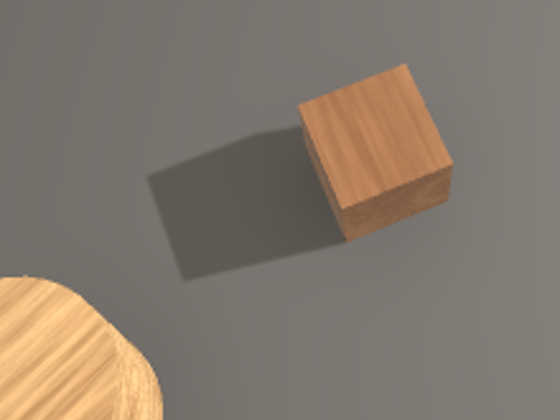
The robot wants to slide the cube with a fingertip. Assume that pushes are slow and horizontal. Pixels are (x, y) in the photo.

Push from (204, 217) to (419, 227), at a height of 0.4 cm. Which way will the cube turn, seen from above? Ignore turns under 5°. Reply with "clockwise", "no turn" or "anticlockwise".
anticlockwise
